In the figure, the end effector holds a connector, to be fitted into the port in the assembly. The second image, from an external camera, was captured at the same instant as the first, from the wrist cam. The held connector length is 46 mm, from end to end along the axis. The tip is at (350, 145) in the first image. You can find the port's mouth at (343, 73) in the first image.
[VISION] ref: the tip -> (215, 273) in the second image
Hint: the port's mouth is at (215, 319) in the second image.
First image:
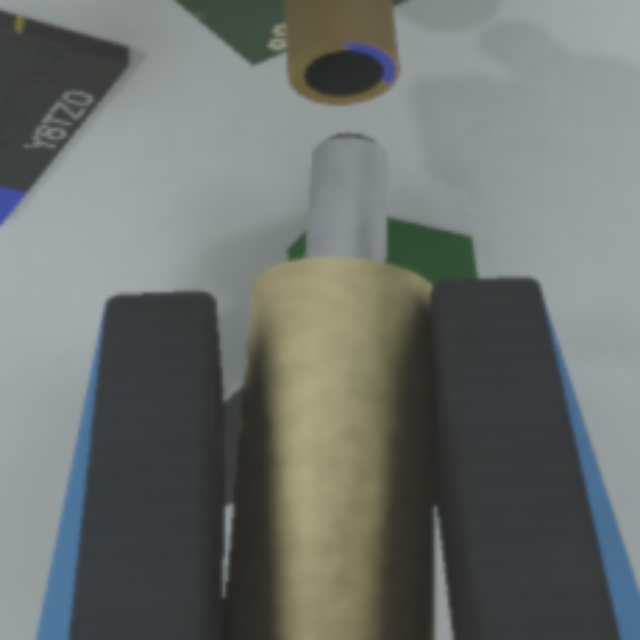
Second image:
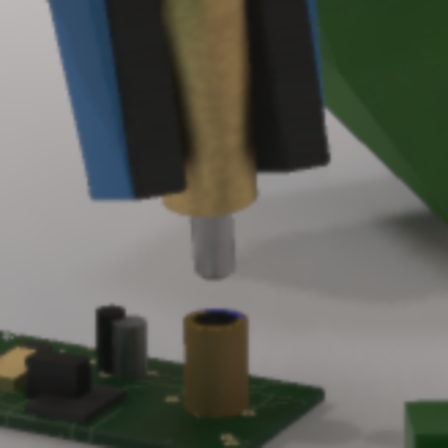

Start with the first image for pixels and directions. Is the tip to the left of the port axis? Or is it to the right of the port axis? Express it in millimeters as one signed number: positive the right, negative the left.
0
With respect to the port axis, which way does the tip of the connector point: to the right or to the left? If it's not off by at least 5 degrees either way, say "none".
right
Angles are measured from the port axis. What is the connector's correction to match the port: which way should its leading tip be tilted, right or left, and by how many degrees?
Left, 6.6 degrees
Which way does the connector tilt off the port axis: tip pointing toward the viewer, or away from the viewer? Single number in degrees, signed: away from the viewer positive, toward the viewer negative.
-4.7
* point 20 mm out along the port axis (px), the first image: (364, 328)
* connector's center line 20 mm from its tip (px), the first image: (337, 433)
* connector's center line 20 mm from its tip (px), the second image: (205, 132)
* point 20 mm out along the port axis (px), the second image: (213, 172)
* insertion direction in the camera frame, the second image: [0.01, 0.97, 0.24]
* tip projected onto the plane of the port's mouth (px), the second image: (216, 319)
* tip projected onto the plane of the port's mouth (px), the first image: (344, 73)
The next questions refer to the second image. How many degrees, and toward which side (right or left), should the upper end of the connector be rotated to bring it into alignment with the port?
3.0° to the right
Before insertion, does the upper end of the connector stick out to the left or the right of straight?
left
